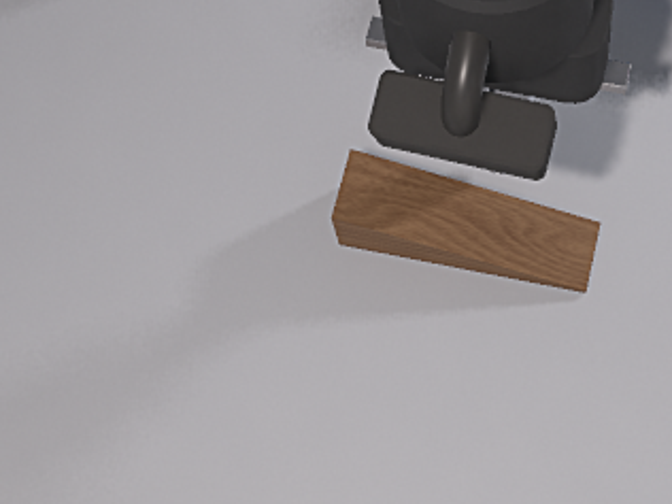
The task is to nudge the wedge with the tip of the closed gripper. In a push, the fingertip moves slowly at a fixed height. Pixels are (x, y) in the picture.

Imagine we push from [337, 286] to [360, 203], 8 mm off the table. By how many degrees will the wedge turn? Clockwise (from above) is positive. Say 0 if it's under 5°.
24
